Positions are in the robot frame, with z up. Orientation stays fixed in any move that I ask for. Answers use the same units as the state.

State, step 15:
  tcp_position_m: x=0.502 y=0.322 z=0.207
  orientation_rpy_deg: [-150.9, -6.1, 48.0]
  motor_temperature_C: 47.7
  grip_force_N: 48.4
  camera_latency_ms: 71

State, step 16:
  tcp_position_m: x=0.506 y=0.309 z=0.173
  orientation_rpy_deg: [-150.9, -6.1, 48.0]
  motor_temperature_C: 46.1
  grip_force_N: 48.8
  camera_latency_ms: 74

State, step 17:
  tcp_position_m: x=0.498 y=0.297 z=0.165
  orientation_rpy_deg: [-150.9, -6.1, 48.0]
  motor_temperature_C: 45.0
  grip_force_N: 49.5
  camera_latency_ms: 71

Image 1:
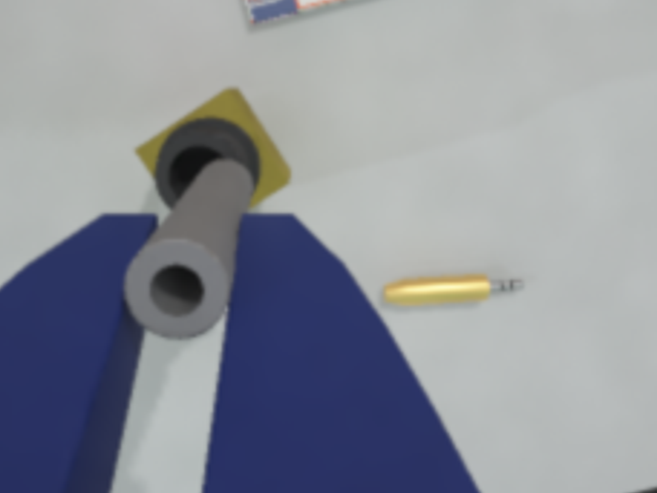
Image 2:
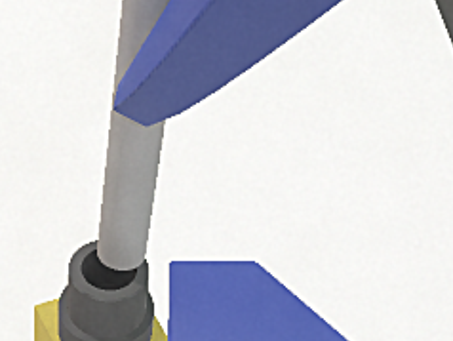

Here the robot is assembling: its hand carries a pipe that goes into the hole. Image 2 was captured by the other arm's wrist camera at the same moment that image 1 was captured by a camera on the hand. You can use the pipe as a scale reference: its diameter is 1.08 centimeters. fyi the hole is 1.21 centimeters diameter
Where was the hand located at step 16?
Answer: x=0.506 y=0.309 z=0.173
